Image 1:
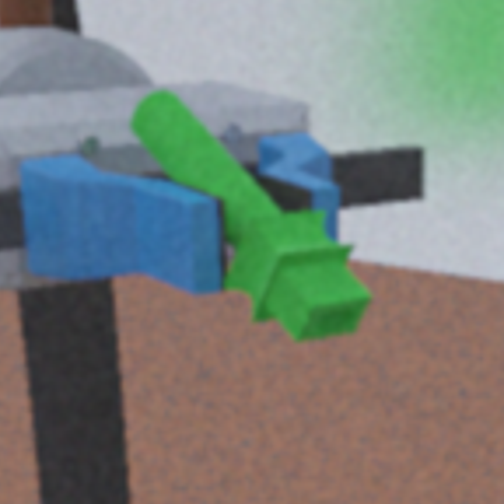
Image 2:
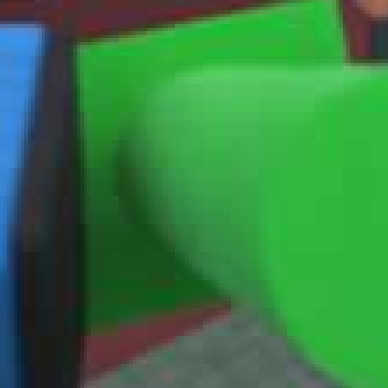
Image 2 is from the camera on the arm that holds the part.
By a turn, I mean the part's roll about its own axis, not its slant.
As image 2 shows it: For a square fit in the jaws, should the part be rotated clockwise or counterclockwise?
Clockwise
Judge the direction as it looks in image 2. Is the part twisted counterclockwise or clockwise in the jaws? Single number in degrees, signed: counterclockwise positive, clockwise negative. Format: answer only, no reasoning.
10
